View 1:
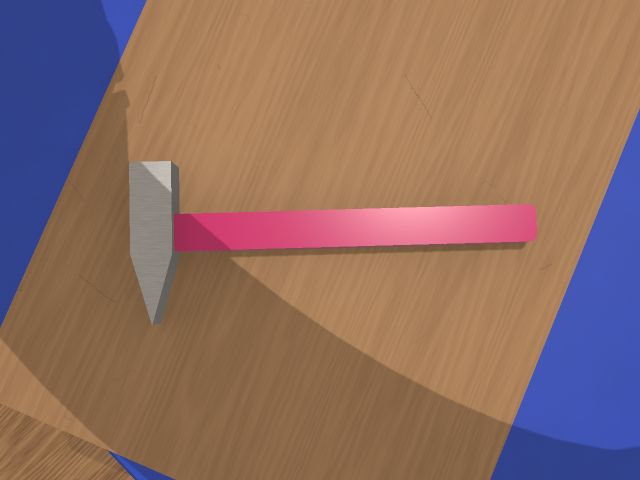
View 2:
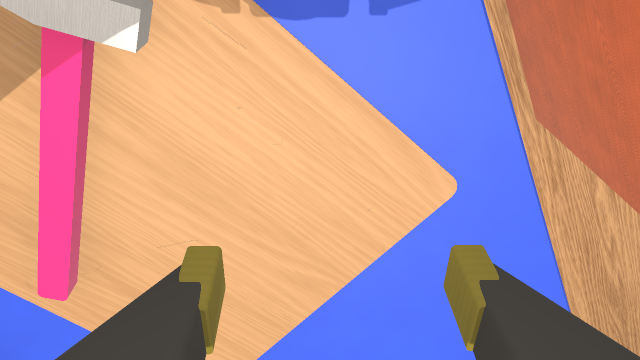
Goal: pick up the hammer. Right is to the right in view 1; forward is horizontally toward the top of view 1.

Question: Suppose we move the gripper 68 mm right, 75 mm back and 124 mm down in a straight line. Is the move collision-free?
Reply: Yes
